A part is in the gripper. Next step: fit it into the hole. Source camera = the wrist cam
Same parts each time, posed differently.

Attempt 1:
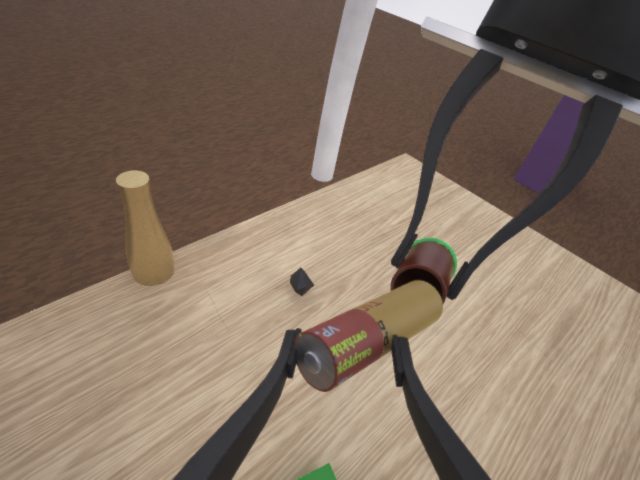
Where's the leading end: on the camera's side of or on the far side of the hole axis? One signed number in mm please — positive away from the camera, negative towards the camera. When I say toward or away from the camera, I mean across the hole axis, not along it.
-1

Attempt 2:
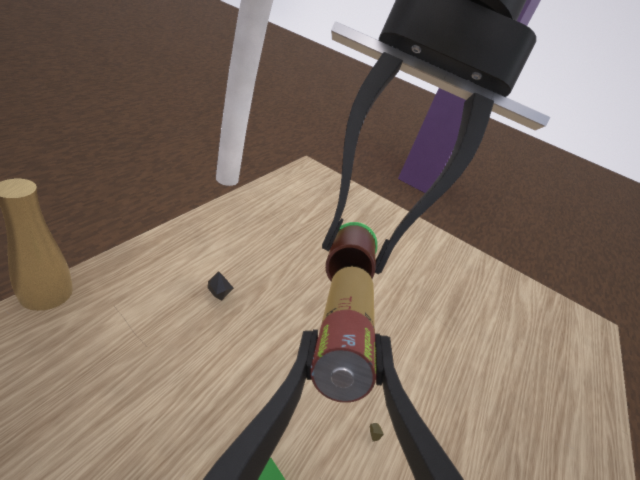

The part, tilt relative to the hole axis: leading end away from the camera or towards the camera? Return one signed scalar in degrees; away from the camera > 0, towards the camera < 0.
0

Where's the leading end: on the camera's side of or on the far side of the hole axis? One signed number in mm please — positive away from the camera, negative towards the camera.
1

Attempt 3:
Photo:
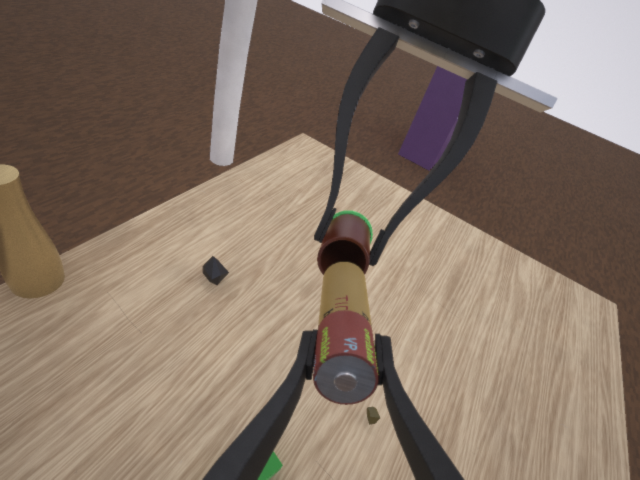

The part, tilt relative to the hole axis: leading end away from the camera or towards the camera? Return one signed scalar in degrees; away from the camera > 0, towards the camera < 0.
1

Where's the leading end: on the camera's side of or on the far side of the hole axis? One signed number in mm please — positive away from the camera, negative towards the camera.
5

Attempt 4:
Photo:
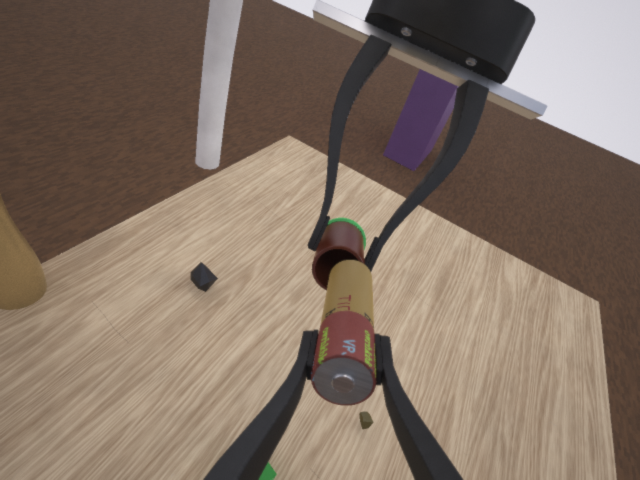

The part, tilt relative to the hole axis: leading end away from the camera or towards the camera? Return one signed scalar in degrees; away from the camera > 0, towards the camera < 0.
-1

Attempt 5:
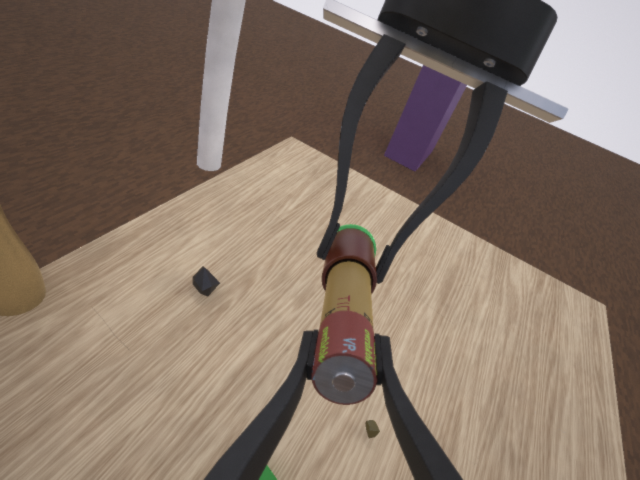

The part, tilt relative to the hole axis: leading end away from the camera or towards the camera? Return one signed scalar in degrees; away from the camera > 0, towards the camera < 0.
0

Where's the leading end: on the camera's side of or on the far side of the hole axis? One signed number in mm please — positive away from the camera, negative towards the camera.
0

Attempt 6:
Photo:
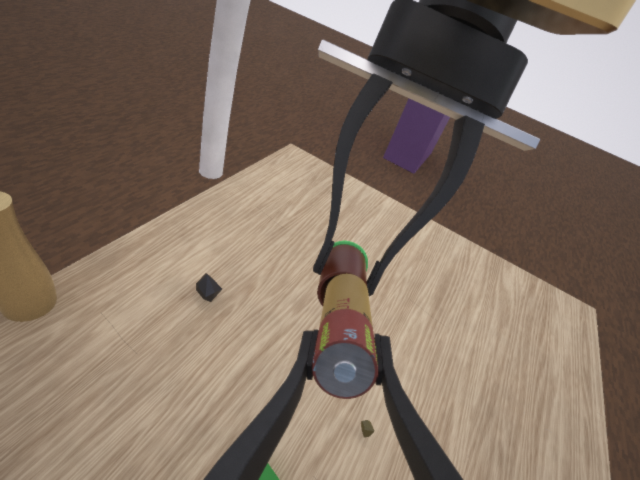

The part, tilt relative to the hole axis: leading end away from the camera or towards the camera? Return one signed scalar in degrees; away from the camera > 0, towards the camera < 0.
9

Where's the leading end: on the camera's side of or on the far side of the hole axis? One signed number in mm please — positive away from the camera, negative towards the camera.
-9

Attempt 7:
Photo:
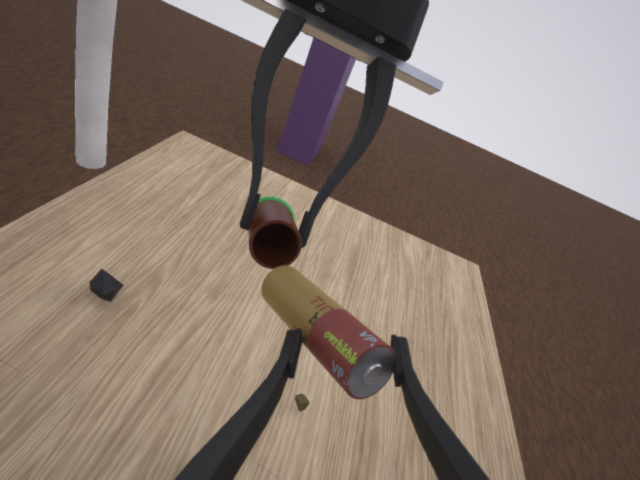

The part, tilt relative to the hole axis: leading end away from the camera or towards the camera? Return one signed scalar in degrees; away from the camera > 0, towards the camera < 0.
-3

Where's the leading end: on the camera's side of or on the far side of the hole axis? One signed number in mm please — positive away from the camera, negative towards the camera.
13

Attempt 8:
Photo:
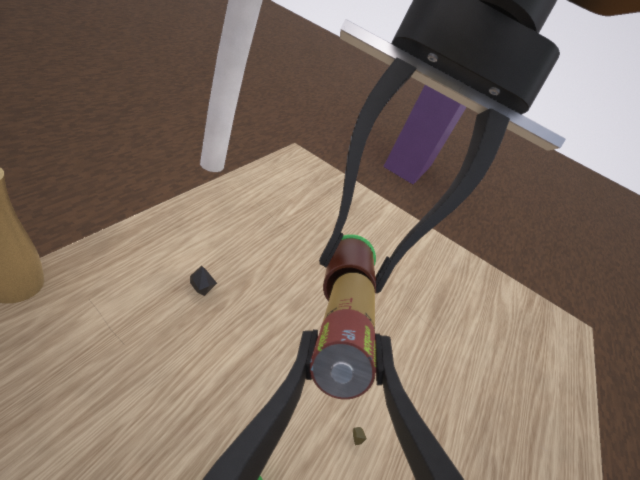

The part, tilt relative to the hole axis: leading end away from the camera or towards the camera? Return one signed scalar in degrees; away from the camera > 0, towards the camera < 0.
6

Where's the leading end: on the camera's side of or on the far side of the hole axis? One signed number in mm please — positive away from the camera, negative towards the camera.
-1
